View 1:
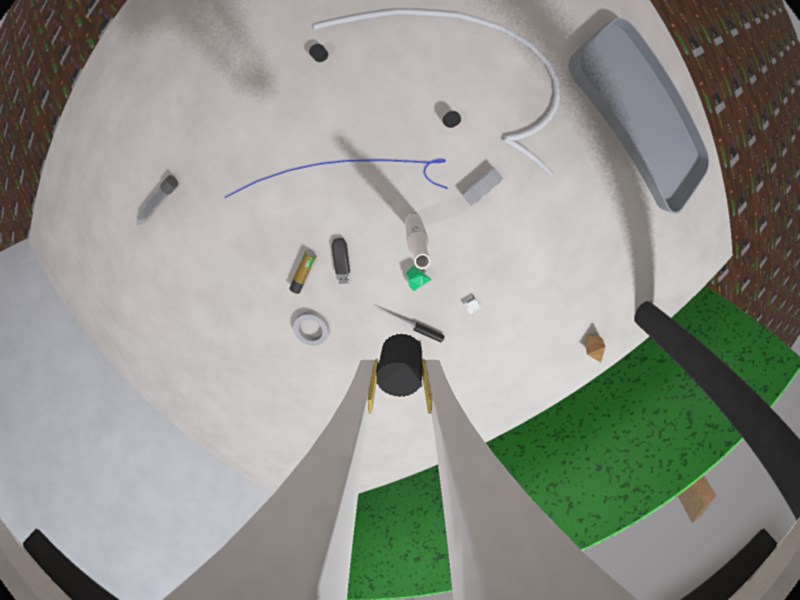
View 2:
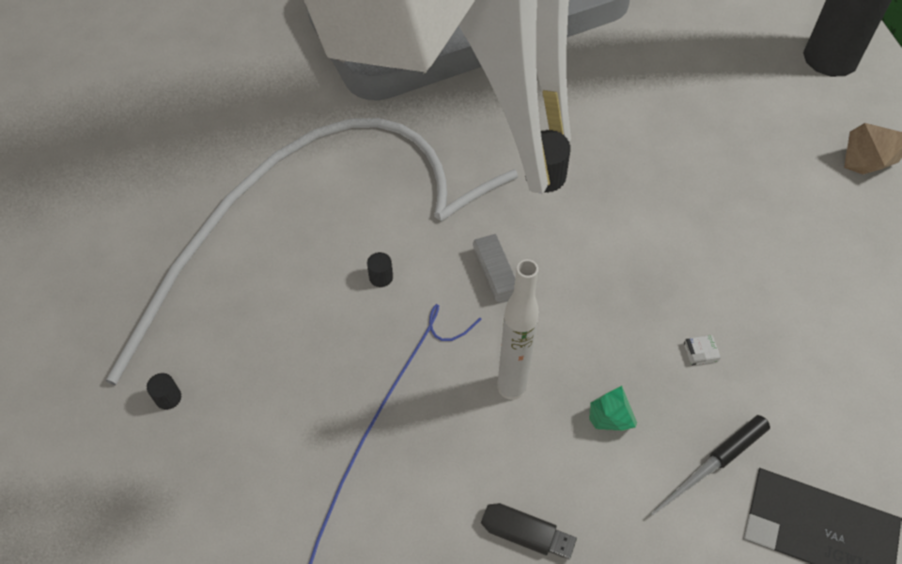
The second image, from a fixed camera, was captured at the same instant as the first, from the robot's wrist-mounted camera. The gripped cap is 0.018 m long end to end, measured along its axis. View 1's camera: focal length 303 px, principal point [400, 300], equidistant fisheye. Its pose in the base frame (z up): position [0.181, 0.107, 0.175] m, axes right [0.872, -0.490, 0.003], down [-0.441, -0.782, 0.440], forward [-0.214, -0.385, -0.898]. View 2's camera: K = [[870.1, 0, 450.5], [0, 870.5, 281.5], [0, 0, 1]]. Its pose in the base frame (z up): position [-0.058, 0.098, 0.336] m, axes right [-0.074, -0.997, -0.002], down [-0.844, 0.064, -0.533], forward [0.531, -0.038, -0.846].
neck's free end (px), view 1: [422, 261]
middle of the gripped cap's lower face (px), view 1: [402, 350]
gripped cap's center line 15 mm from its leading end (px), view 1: [399, 375]
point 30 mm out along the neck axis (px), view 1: [426, 279]
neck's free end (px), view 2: [527, 268]
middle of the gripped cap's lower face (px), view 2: [545, 175]
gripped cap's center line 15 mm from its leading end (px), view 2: [548, 151]
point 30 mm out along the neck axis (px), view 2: [532, 231]
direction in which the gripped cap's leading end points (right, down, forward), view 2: [0.03, 0.48, 0.88]
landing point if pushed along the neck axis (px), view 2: [528, 295]
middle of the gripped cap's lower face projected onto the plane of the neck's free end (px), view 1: [400, 270]
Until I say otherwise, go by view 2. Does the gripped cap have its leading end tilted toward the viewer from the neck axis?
no
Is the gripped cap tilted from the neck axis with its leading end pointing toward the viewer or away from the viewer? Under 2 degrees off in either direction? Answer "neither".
away
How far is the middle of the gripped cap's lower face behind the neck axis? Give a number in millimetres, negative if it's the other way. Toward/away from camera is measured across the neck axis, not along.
-14.9
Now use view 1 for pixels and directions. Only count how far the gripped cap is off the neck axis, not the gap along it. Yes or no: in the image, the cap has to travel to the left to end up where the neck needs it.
No
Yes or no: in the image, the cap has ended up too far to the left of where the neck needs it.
Yes
